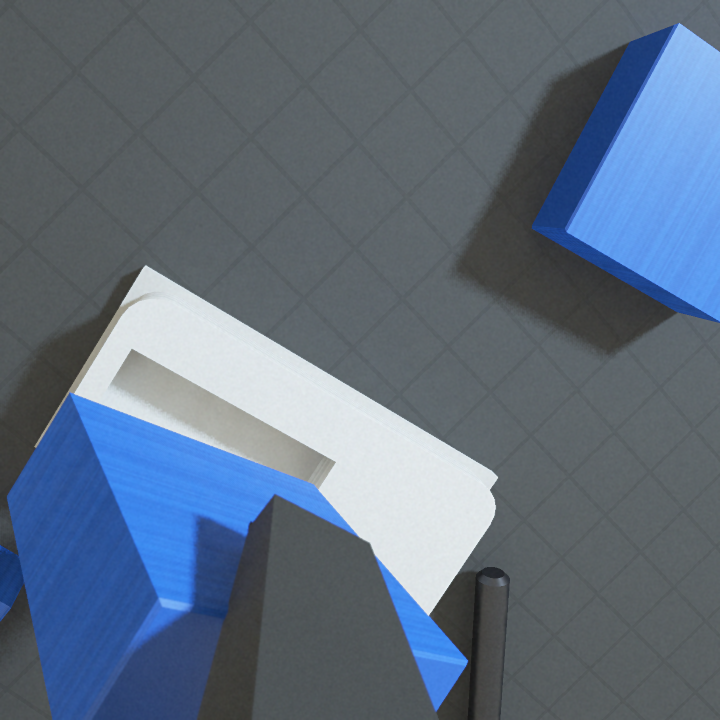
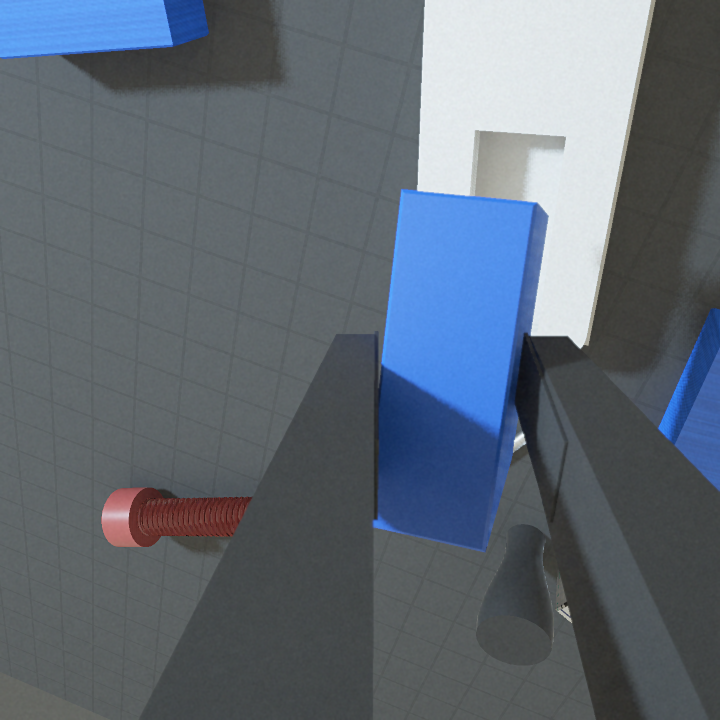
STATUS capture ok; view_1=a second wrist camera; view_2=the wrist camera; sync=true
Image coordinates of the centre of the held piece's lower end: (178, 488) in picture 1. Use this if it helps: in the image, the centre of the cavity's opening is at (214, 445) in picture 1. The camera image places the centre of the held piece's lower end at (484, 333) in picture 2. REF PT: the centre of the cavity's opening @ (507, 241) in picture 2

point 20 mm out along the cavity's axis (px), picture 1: (213, 476)
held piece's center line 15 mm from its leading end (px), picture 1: (203, 532)
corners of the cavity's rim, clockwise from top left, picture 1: (131, 348), (336, 462), (289, 533), (83, 427)
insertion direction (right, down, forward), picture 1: [-0.19, -0.21, 0.96]
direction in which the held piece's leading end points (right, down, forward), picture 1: [-0.50, -0.36, 0.78]
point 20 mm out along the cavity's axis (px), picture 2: (498, 273)
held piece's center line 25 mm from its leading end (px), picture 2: (469, 348)
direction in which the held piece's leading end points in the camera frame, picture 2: [0.28, -0.14, 0.95]
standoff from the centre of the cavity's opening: 36 mm
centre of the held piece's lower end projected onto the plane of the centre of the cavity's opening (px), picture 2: (502, 268)
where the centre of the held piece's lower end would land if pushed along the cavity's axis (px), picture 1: (187, 428)

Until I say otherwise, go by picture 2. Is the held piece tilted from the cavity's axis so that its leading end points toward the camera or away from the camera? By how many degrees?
away, 22 degrees

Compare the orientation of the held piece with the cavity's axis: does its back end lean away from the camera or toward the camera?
toward

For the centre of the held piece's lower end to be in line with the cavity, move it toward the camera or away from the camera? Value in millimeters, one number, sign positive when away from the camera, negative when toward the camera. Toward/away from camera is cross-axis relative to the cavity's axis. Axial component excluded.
-8

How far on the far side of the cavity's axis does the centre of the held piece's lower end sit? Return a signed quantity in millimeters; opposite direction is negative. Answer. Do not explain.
8

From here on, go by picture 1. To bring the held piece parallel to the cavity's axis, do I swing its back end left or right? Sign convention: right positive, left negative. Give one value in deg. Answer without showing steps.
-21
